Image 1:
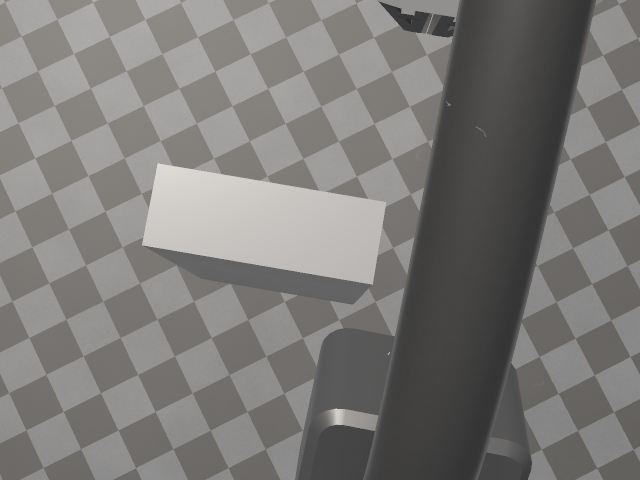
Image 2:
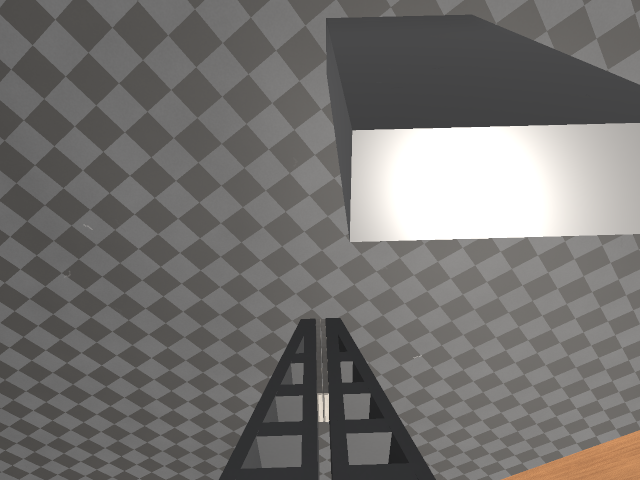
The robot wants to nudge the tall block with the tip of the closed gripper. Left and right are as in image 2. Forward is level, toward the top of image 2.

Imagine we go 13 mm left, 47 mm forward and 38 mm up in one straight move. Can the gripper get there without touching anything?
Yes
